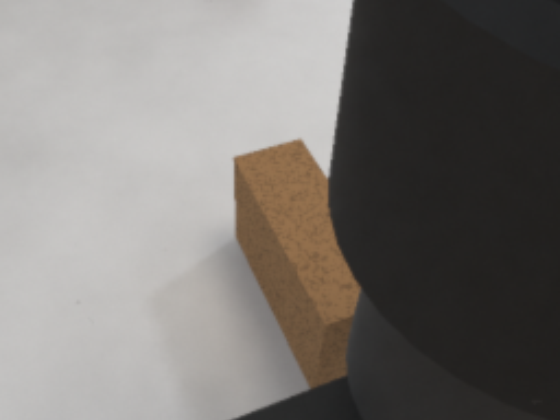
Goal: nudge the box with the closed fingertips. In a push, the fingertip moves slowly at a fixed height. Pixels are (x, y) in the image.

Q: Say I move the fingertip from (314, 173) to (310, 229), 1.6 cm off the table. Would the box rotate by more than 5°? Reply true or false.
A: true
